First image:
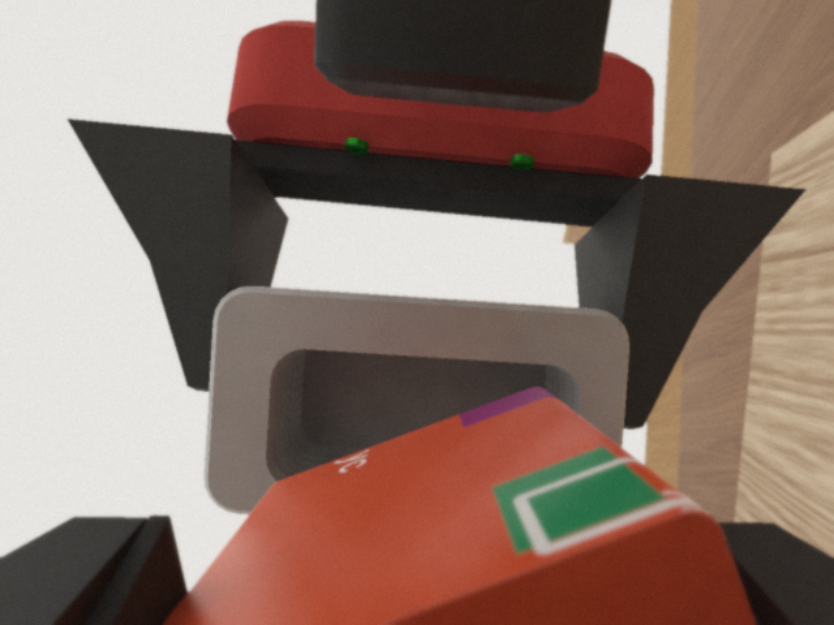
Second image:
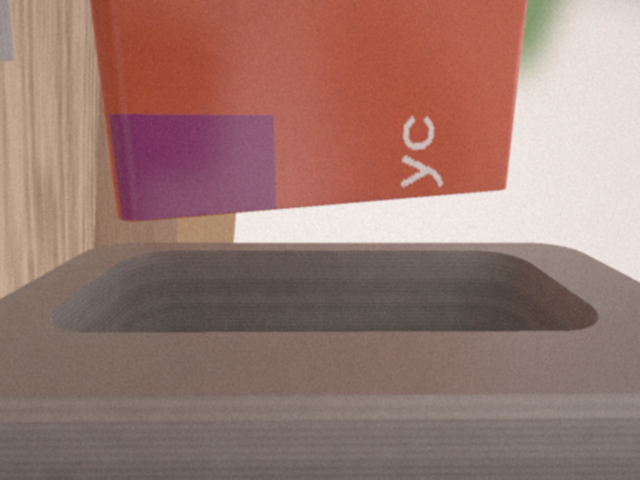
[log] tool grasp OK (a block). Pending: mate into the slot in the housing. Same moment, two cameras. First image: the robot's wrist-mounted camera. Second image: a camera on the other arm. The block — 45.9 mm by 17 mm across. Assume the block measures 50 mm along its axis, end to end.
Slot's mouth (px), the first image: x=424, y=427
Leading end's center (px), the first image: x=424, y=485
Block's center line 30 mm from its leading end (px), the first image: x=425, y=585
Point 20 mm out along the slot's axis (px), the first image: x=424, y=462
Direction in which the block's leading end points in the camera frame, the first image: [-0.02, -0.02, 1.00]
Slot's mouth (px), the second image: x=326, y=281
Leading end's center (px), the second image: x=323, y=191
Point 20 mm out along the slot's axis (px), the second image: x=327, y=97
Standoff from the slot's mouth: 9.3 mm
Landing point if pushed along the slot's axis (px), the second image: x=323, y=262
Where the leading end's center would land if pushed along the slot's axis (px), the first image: x=424, y=467

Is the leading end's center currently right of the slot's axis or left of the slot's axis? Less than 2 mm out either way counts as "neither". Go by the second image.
neither

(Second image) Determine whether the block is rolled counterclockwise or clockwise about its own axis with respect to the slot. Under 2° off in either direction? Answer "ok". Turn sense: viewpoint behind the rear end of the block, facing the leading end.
Counterclockwise

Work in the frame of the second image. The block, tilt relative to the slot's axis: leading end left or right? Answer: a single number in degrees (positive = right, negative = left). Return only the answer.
0

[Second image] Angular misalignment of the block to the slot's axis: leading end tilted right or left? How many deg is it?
0°

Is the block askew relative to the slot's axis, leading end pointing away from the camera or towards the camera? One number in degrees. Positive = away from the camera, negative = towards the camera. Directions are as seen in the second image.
0

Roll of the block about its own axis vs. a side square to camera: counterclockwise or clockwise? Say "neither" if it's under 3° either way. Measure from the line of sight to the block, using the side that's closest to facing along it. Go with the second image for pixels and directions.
Counterclockwise

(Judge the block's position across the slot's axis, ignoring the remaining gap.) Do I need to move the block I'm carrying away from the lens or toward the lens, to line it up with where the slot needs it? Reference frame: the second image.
I need to move it toward the lens.

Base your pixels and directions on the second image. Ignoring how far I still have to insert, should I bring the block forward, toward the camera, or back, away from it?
I should bring it forward.
